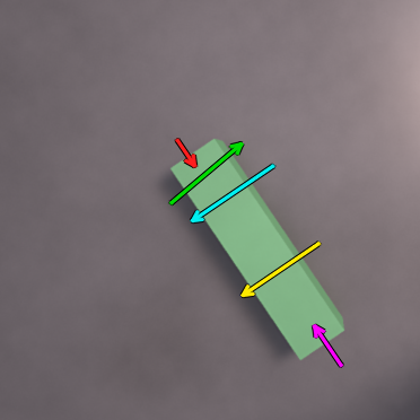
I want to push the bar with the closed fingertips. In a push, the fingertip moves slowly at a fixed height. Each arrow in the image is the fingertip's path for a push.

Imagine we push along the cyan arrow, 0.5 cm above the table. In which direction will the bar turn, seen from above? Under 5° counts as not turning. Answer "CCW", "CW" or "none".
CCW
